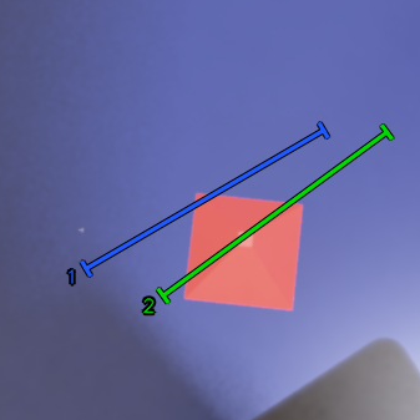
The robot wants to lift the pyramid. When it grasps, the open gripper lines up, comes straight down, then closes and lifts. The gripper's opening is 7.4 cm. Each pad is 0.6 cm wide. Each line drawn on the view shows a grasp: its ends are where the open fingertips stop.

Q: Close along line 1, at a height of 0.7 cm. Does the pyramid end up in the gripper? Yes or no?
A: No
